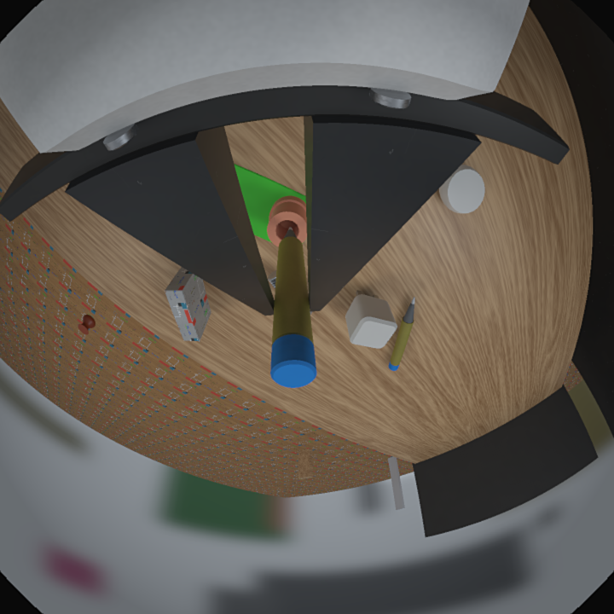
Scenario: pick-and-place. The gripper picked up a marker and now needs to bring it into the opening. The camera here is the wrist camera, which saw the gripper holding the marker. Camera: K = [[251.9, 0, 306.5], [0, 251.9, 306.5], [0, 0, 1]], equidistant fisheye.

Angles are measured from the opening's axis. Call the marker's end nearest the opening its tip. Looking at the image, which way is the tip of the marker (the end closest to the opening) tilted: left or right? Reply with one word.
left
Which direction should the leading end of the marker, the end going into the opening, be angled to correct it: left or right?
right
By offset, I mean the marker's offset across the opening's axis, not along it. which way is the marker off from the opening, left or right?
right
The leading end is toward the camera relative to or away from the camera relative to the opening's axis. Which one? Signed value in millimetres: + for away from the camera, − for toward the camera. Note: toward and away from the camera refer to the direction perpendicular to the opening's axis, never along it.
-3.4
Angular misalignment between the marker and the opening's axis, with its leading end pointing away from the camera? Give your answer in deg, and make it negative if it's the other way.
1
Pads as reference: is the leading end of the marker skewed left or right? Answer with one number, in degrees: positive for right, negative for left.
1
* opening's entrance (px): (287, 230)
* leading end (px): (290, 228)
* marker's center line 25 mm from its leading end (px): (290, 240)
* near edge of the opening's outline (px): (288, 220)
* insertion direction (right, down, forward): [-0.01, -0.63, 0.78]
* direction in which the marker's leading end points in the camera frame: [-0.06, -0.63, 0.78]
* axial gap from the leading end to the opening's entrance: 1.3 mm
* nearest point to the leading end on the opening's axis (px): (287, 231)
